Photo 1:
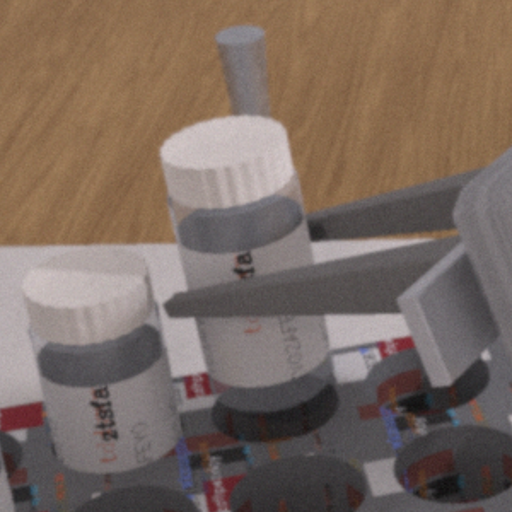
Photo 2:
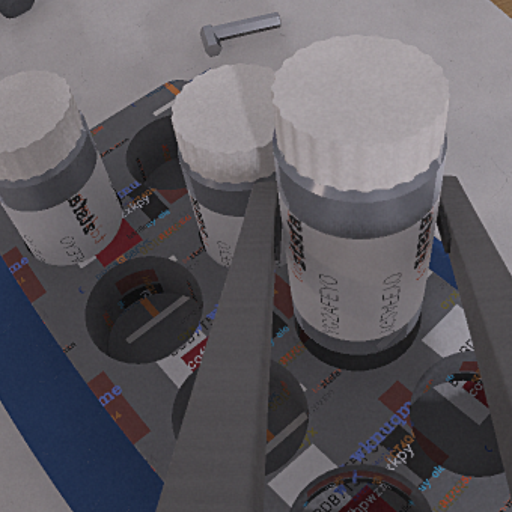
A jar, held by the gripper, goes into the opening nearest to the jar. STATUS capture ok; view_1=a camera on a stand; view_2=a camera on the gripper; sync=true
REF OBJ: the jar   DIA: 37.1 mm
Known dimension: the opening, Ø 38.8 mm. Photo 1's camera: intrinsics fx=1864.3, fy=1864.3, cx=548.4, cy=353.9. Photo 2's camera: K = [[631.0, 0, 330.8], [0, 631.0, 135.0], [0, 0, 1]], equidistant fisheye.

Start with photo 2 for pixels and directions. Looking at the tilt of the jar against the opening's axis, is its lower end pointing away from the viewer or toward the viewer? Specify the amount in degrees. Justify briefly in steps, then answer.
If it were straight, the jar would be seen about 28° from end-on
It's seen about 32° from end-on
Its top leans 32 - 28 = 4° away from the viewer, so its lower end points toward the viewer
So: 4 degrees toward
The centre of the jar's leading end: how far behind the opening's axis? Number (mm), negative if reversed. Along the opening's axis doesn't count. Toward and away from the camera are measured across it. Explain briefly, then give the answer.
Photo 2: lower end at [357, 301], opening at [357, 312]
Photo 1: lower end at [274, 382], opening at [275, 406]
Let g be the gap along the axis, d the offset away from photo 2's camera, and s the offset to the right in photo 2
s ≈ -0.2 mm
In photo 2 it looks 3.2 mm out along the axis: 0.46 g + 0.89 d = 3.2
In photo 1 it looks 7.2 mm out along the axis: 0.84 g + 0.38 d + 0.38 s = 7.2
Solving: g = 9.2 mm, d = -1.2 mm
So: -1.2
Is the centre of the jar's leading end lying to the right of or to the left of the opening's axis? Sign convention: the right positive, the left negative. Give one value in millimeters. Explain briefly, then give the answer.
Lower end at [357, 301], opening at [357, 312]
Gap along the axis ≈ 9.2 mm
Pushed straight in, it lands at [356, 315]
Its miss has a component of 0.5 px to the left
Scale that way ≈ 3.32 px/mm
Offset = 0.5 / 3.32 = 0.2 mm
So: -0.2
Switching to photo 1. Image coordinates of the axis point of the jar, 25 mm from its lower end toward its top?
[258, 310]
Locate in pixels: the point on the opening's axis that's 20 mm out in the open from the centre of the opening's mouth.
[266, 350]
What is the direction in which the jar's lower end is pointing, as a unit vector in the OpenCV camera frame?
[0.11, 0.85, 0.51]
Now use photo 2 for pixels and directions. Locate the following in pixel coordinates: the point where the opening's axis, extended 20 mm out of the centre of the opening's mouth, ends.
[358, 279]
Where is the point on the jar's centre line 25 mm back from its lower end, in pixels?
[358, 250]
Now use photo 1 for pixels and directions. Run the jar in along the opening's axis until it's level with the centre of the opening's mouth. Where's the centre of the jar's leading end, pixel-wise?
[277, 407]
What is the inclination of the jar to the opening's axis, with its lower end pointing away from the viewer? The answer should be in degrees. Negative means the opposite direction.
-2
